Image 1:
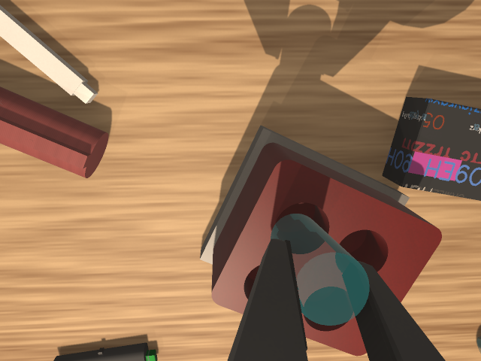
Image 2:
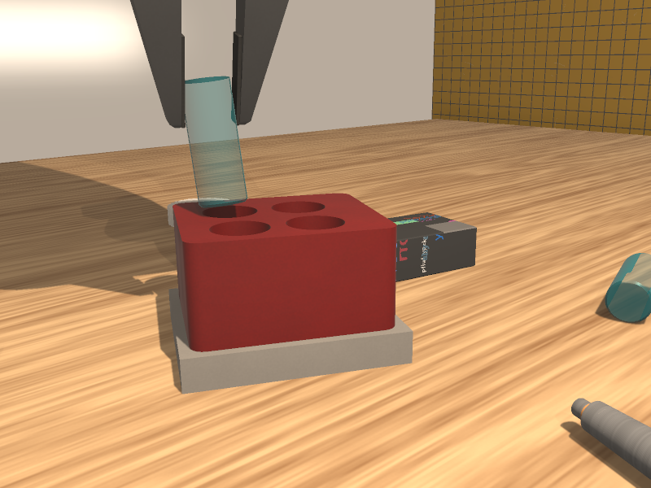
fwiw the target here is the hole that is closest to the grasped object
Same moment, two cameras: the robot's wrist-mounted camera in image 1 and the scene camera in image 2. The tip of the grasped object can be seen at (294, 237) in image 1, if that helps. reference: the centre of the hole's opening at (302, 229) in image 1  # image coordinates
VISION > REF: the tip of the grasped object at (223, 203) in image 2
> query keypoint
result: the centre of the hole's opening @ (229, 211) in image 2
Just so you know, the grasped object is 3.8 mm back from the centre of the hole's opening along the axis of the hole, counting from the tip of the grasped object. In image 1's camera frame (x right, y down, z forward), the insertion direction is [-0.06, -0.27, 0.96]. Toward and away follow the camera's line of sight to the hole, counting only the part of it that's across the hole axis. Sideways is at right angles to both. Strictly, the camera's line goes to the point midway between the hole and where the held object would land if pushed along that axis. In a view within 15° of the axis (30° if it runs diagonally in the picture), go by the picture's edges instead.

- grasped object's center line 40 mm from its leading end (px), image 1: (324, 279)
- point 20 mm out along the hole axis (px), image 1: (316, 253)
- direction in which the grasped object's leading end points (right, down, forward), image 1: [-0.04, -0.11, 0.99]
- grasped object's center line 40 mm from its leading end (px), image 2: (207, 96)
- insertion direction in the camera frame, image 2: [0.01, 0.97, 0.26]
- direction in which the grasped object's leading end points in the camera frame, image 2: [0.13, 0.98, 0.15]
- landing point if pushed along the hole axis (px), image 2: (224, 213)
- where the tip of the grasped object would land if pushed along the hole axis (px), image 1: (292, 233)
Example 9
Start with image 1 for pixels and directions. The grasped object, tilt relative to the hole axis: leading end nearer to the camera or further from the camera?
further
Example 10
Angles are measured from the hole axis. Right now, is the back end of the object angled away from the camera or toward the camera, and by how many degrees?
Toward the camera, 9 degrees
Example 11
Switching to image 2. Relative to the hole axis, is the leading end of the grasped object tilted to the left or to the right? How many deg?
right, 6 degrees
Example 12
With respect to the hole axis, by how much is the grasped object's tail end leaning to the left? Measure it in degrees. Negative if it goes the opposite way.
6
